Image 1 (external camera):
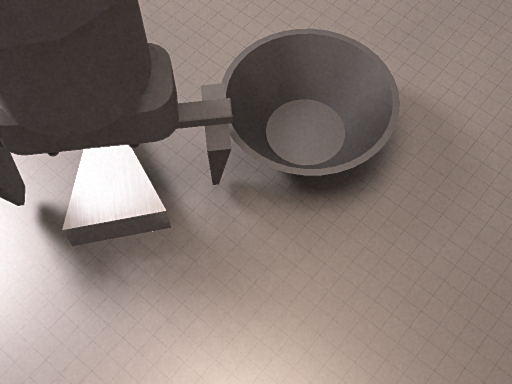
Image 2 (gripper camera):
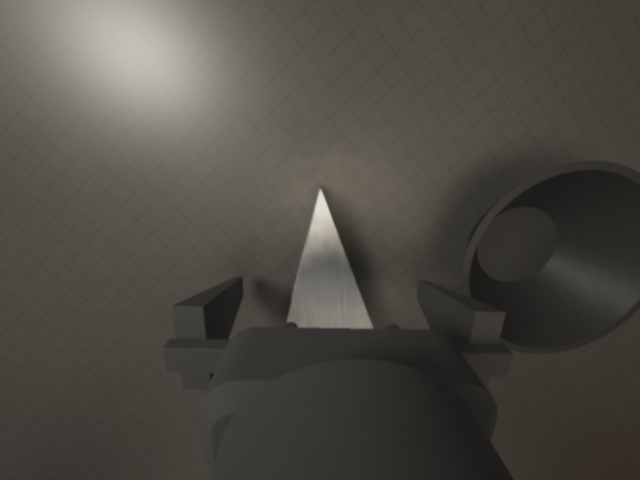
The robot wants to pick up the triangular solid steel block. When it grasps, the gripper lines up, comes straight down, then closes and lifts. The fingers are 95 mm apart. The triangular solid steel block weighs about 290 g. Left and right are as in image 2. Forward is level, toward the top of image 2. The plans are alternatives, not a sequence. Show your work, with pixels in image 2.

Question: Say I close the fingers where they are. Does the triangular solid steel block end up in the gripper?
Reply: Open fingertips: (243, 285) and (417, 289)
Their height above the table: 9 mm
Way in: clear.
The fingers overlap it by 10 mm from their tips.
Width at the pads: 39 mm
Once gripped, the pads press on it about 20° from head-on.
Weight: about 290 g
Center of mass: (325, 284), 2 mm horizontally from the middle of where it's gripped
The pads can hold that.
Answer: Yes

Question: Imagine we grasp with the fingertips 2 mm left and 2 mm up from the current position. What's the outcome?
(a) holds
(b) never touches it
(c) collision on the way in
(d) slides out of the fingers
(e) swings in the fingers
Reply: Open fingertips: (238, 288) and (416, 292)
Their height above the table: 12 mm
Way in: clear.
The fingers overlap it by 8 mm from their tips.
Width at the pads: 39 mm
Once gripped, the pads press on it about 20° from head-on.
Weight: about 290 g
Center of mass: (325, 284), 2 mm horizontally from the middle of where it's gripped
The pads can hold that.
Answer: a

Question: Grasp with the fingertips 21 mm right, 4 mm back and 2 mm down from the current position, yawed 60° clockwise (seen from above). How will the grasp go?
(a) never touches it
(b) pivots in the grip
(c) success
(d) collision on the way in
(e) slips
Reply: Open fingertips: (328, 219) and (403, 355)
Their height above the table: 8 mm
Way in: a finger hits the triangular solid steel block at (331, 217).
Answer: d

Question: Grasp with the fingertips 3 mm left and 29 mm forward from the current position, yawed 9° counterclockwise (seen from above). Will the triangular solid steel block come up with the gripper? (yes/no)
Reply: Open fingertips: (234, 247) and (418, 225)
Their height above the table: 9 mm
Way in: clear.
The fingers overlap it by 10 mm from their tips.
Width at the pads: 20 mm
Once gripped, the pads press on it about 20° from head-on.
Weight: about 290 g
Center of mass: (325, 284), 26 mm horizontally from the middle of where it's gripped
The pads can hold that.
Answer: yes

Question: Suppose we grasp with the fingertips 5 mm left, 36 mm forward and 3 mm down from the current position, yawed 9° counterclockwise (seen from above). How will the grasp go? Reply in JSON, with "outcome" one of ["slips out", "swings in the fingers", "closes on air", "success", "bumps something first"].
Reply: Open fingertips: (229, 232) and (413, 210)
Their height above the table: 7 mm
Way in: clear.
The fingers overlap it by 13 mm from their tips.
Width at the pads: 16 mm
Once gripped, the pads press on it about 20° from head-on.
Weight: about 290 g
Center of mass: (325, 284), 34 mm horizontally from the middle of where it's gripped
The pads can hold that.
Answer: {"outcome": "success"}

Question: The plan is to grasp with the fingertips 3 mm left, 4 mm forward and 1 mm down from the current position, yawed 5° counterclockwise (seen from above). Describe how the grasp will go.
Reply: Open fingertips: (238, 285) and (412, 274)
Their height above the table: 8 mm
Way in: clear.
The fingers overlap it by 11 mm from their tips.
Width at the pads: 36 mm
Once gripped, the pads press on it about 20° from head-on.
Weight: about 290 g
Center of mass: (325, 284), 2 mm horizontally from the middle of where it's gripped
The pads can hold that.
Answer: It's held firmly, and lifts cleanly.
